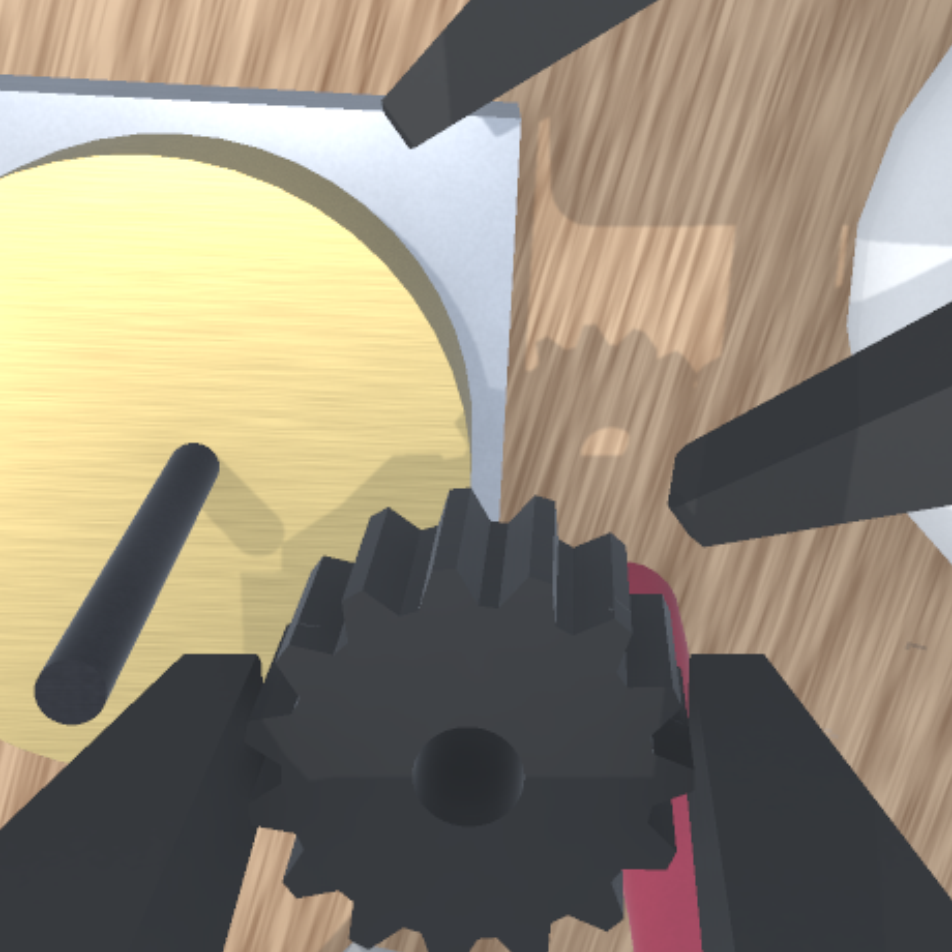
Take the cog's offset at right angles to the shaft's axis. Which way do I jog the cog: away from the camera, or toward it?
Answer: away
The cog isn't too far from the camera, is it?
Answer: No, it isn't.
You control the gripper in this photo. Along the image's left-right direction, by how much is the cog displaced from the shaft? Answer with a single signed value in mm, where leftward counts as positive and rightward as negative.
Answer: -36.1 mm
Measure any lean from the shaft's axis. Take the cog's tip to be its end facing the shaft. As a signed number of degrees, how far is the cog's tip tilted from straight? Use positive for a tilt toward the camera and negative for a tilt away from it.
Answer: +2.6°
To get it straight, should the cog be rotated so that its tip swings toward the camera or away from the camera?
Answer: Away from the camera
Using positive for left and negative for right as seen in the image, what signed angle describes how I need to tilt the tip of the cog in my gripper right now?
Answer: 3.1°
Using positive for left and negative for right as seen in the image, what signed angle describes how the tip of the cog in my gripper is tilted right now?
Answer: -3.1°
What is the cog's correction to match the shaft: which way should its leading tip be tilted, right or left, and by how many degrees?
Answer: Left, 3.1 degrees
